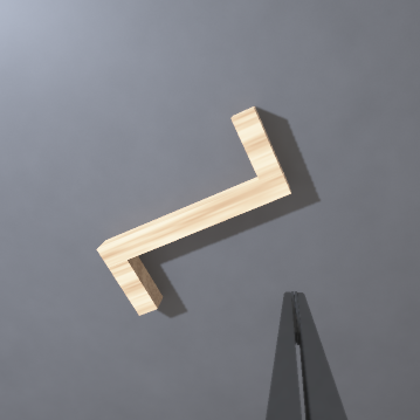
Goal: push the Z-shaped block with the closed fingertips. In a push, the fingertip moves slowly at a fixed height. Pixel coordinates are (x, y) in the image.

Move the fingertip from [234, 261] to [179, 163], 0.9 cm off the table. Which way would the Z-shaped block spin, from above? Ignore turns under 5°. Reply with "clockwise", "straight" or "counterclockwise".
counterclockwise
